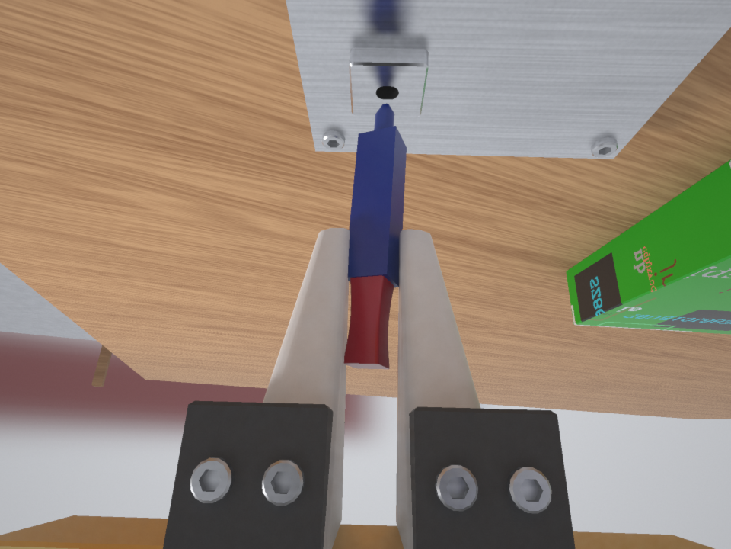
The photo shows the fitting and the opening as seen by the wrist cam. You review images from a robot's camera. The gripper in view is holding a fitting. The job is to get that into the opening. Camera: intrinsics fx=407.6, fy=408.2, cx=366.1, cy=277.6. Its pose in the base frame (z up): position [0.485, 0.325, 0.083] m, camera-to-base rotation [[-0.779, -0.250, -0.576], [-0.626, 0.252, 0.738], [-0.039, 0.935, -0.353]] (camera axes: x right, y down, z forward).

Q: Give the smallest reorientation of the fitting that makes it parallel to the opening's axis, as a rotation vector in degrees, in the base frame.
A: [2, -1, 0]

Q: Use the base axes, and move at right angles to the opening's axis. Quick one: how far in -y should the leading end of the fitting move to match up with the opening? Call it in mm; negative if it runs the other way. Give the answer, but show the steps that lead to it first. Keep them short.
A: Move right ≈ 0.3 mm, along [-0.76, -0.65, 0.00]
Move away from the camera ≈ -1.1 mm, along [-0.65, 0.76, 0.00]
y: 0.3 × -0.65 + -1.1 × 0.76 = -1.0 mm
Answer: 1.0

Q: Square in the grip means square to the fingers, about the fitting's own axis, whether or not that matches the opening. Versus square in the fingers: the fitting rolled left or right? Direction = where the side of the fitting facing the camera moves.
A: Left

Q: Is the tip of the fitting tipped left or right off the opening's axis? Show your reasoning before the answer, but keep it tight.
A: Tip at (385, 105)
50 mm back along its center line: (368, 338)
If it were straight, that would be at (378, 337)
The difference has a component of 10.6 px left
At about 5.85 px/mm, that's 10.6 / 5.85 = 1.8 mm
Its back end leans asin(1.8 / 50) = 2° that way, so its tip points right
Answer: Right

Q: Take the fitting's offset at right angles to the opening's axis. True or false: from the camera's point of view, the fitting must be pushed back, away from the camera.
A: False

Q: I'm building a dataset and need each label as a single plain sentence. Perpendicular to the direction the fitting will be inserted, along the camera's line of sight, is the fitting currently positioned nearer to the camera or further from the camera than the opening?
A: It is positioned further from the camera.

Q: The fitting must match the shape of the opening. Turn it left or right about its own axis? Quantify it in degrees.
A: Right, 22 degrees

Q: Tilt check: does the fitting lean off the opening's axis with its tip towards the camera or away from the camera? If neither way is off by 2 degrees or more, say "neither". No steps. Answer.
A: neither

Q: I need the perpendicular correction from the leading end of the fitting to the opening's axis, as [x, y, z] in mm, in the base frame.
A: [0.5, -1.0, 0.0]

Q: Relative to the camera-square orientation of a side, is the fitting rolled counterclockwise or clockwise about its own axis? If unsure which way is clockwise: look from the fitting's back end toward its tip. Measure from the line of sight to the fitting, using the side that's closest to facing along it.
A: Counterclockwise
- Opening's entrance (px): (387, 93)
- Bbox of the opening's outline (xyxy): [376, 86, 398, 99]
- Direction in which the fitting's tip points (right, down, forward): [0.07, -0.94, 0.33]
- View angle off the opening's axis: 45 degrees
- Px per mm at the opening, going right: 4.7
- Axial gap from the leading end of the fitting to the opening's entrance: 2.4 mm
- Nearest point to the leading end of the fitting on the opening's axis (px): (387, 101)
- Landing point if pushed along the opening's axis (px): (385, 96)
